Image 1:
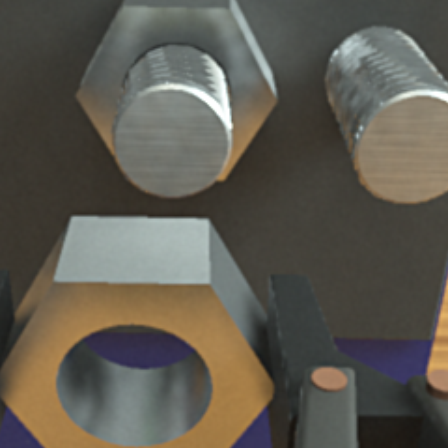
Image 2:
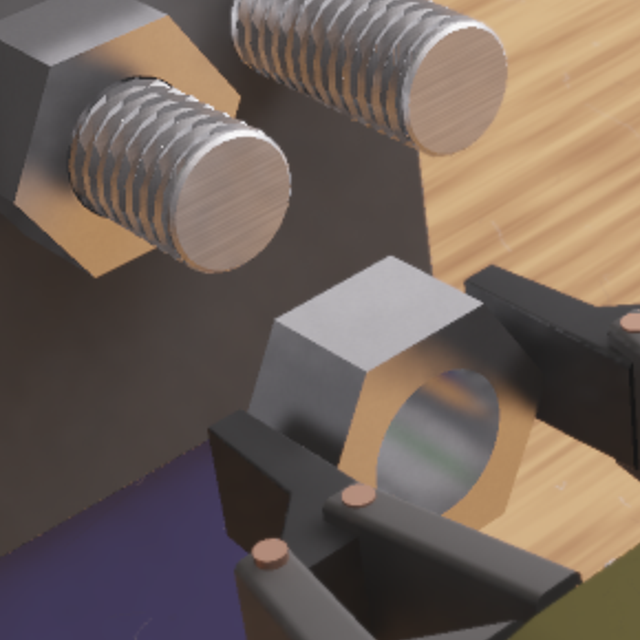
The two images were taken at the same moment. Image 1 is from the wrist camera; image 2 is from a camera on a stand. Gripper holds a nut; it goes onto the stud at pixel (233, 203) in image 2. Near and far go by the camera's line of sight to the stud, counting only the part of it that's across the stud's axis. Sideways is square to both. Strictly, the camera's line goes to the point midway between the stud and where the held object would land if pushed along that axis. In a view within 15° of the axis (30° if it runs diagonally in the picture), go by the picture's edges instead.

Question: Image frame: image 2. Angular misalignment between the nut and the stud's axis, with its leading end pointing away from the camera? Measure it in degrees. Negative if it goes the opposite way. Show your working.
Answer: If it were straight, the nut would be seen about 48° from end-on
It's seen about 49° from end-on
Its tail end leans 49 - 48 = 1° away from the camera, so its leading end points toward the camera
Answer: -1

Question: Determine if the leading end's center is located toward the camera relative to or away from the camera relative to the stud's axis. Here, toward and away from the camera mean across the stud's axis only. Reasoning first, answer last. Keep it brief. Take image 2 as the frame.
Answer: Image 2: leading end at x=347, y=393, stud at x=233, y=203
Image 1: leading end at x=142, y=314, stud at x=171, y=144
Let g be the gap along the axis, d the offset away from image 2's camera, and s the offset downward in image 2
s ≈ 16.6 mm
In image 2 it looks 28.2 mm out along the axis: 0.69 g + 0.73 d - 0.02 s = 28.2
In image 1 it looks -2.0 mm across the axis (right is positive): 0.73 d - 0.68 s = -2.0
Solving: g = 27.9 mm, d = 12.7 mm
Answer: Away

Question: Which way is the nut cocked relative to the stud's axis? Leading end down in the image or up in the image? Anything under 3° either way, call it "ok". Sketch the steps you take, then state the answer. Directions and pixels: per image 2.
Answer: Leading end at x=347, y=393
20 mm back along its center line: x=437, y=445
If it were straight, that would be at x=435, y=445
The difference has a component of 1.0 px up in the image
At about 6.9 px/mm, that's 1.0 / 6.9 = 0.1 mm
Its tail end leans asin(0.1 / 20) = 0° that way
Answer: ok

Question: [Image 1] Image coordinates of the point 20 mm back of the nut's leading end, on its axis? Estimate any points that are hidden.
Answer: x=134, y=387

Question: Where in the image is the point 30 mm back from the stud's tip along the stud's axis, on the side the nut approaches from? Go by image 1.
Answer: x=164, y=215

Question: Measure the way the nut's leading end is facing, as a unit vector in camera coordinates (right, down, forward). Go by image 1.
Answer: [0.00, -0.54, 0.84]

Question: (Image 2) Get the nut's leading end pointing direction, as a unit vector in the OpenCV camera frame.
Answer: [-0.71, -0.37, 0.59]

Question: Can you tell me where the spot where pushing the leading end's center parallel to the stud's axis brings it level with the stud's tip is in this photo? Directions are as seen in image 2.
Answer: x=232, y=325

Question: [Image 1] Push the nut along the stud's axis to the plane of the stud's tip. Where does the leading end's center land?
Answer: x=151, y=238
